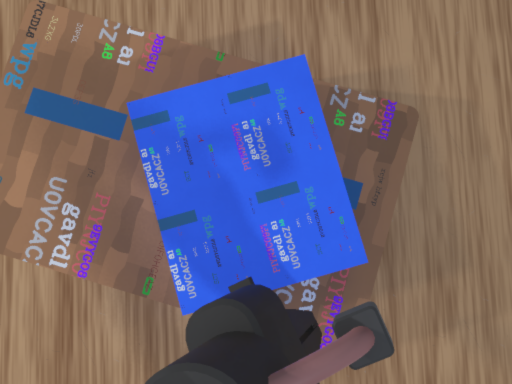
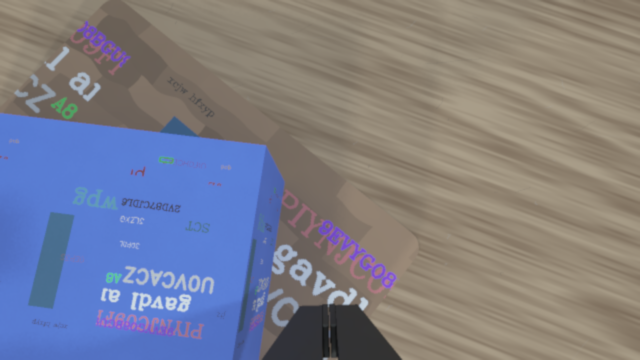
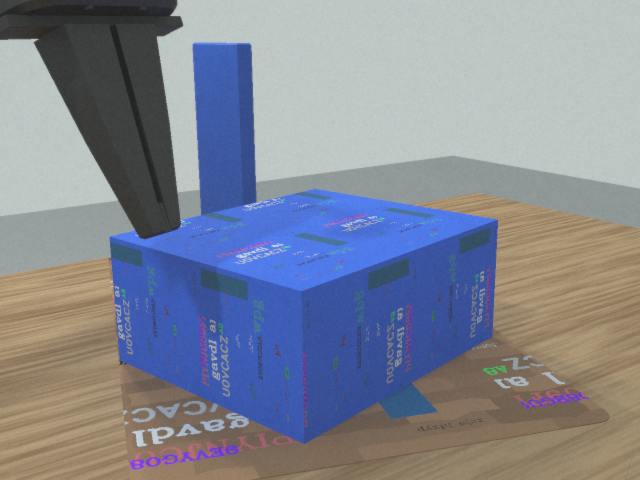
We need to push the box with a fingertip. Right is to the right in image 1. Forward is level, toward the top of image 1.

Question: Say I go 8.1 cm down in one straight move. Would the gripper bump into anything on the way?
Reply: No.
